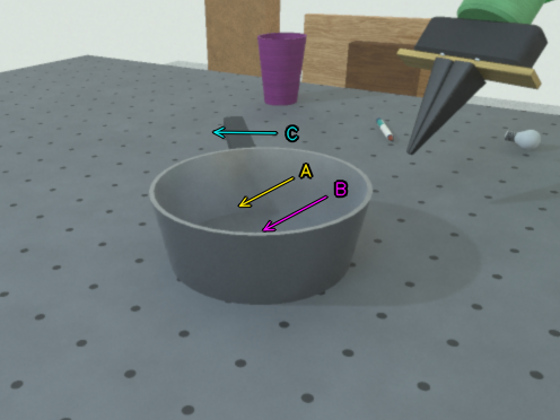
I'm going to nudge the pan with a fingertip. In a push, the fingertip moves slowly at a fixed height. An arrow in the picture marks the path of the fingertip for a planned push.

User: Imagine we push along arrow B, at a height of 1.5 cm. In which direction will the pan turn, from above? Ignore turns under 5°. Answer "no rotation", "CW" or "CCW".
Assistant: no rotation
